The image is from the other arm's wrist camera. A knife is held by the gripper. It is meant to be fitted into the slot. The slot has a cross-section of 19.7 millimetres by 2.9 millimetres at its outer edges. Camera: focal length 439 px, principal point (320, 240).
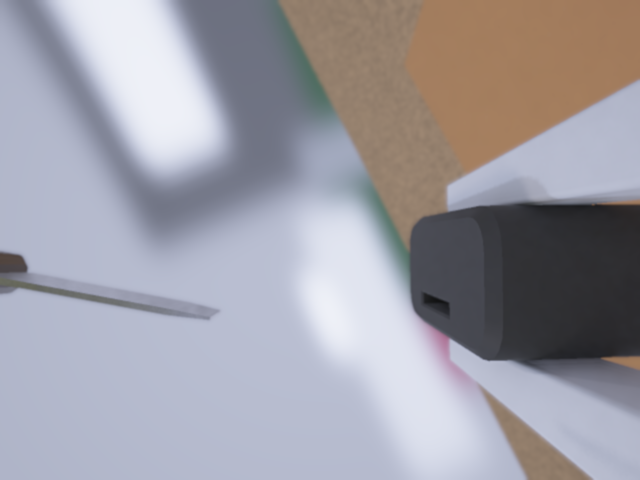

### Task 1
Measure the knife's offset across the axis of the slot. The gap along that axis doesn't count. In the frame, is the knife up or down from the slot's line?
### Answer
It's down from the line in the frame.

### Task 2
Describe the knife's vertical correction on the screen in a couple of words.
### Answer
Move it up

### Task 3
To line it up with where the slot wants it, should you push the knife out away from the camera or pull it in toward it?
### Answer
Push out

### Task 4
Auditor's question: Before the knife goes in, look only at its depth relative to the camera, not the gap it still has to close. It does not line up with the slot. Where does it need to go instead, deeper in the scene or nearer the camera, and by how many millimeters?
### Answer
Deeper in the scene, 3.0 mm

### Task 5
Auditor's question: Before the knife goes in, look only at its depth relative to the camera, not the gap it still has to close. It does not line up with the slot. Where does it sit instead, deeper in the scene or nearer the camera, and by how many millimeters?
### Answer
Nearer the camera, 3.0 mm

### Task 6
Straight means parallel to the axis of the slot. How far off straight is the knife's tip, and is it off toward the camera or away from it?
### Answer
2°, away from the camera

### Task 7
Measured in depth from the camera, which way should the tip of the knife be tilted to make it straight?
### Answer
Toward the camera

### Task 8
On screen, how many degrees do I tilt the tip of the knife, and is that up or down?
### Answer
12°, up

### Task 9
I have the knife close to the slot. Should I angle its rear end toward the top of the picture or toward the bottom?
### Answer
Bottom
